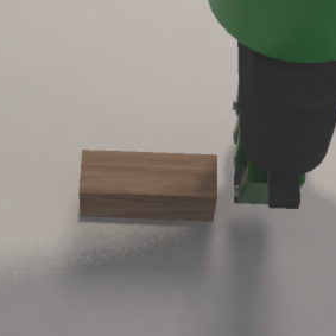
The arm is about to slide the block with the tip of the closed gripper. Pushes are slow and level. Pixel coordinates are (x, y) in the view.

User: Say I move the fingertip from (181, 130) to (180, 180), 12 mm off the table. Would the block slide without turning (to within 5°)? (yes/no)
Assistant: no
